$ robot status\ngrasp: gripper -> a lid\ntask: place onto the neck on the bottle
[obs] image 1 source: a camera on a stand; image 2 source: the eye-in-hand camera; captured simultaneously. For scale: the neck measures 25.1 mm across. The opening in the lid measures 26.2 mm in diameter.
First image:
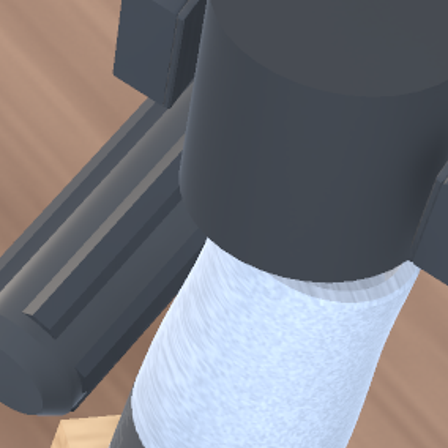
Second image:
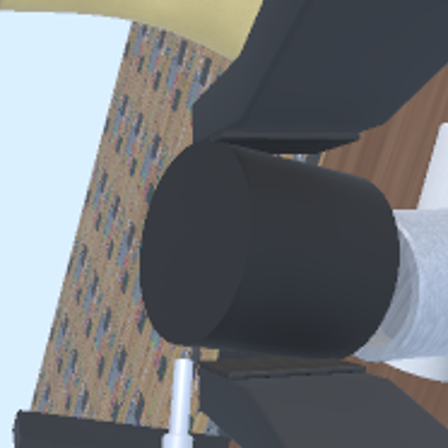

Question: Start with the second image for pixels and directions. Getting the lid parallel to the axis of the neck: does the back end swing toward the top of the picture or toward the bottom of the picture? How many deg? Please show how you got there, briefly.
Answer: Leading end at [335, 267]
20 mm back along its center line: [234, 249]
If it were straight, that would be at [233, 270]
The difference has a component of 20.7 px toward the top of the picture
At about 6.58 px/mm, that's 20.7 / 6.58 = 3.1 mm
Its back end leans asin(3.1 / 20) = 9° that way, so its leading end points toward the bottom of the picture
=> down, 9 degrees

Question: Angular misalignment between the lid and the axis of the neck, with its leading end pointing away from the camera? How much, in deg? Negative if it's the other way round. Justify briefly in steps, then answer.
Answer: Leading end at [335, 267]
20 mm back along its center line: [234, 249]
If it were straight, that would be at [233, 270]
The difference has a component of 0.7 px nearer to the camera
At about 3.65 px/mm, that's 0.7 / 3.65 = 0.2 mm
Its back end leans asin(0.2 / 20) = 1° that way, so its leading end points further from the camera
=> 1

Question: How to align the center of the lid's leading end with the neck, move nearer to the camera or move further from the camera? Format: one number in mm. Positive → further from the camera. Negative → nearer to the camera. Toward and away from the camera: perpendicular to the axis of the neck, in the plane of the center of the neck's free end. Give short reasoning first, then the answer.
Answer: The second image: leading end at [335, 267], neck at [367, 285]
The first image: leading end at [307, 192], neck at [326, 223]
Let g be the gap along the axis, d the offset away from the second image's camera, and s the offset downward in the second image
s ≈ -3.2 mm
In the second image it looks 5.1 mm out along the axis: 0.75 g + 0.66 d + 0.01 s = 5.1
In the first image it looks 2.5 mm out along the axis: 0.71 g - 0.69 d - 0.11 s = 2.5
Solving: g = 5.0 mm, d = 2.1 mm
=> -2.1

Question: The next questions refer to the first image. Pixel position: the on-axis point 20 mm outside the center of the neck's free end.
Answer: [378, 109]

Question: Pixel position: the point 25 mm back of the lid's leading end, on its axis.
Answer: [343, 25]

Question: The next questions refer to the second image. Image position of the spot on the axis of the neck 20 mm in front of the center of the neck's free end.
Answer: [269, 290]

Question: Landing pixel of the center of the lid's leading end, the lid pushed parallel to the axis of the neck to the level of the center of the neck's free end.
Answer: [358, 266]

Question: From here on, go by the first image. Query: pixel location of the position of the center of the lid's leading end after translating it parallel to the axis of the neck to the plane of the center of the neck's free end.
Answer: [295, 220]

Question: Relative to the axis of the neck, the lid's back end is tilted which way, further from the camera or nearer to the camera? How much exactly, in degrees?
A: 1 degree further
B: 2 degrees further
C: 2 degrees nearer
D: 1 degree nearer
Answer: B

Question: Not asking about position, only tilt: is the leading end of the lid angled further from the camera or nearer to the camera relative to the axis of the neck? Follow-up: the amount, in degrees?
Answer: nearer, 2 degrees

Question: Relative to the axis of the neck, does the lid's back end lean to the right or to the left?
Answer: left

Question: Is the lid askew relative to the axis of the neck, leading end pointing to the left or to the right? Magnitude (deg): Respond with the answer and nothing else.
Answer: right, 9 degrees
